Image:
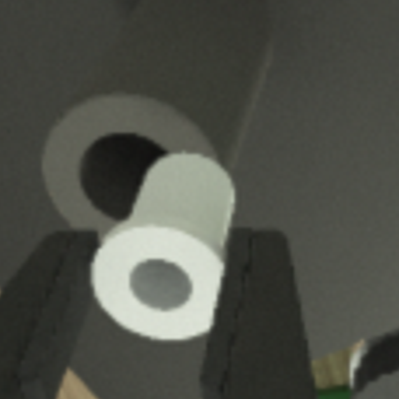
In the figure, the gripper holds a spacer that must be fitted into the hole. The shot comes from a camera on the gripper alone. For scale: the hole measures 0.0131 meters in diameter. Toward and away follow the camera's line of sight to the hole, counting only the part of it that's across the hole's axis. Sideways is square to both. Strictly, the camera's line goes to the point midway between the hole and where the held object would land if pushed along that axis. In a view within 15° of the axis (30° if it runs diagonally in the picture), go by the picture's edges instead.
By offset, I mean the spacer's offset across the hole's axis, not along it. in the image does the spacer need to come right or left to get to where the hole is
left
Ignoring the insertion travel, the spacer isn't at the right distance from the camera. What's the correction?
Move it farther from the camera.
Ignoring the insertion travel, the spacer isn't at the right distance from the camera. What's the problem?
It's too close to the camera.
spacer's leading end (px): [189, 193]
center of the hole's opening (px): [130, 180]
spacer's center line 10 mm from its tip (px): [172, 244]
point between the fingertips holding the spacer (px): [167, 246]
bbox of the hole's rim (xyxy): [78, 132, 182, 224]
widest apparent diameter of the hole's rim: 107 px
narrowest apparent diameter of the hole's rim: 88 px
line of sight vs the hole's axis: 35 degrees
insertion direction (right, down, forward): [0.04, -0.60, 0.80]
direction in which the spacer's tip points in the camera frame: [0.00, -0.60, 0.80]
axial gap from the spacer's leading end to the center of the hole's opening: 6.4 mm
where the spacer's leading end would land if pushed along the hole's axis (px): [200, 163]
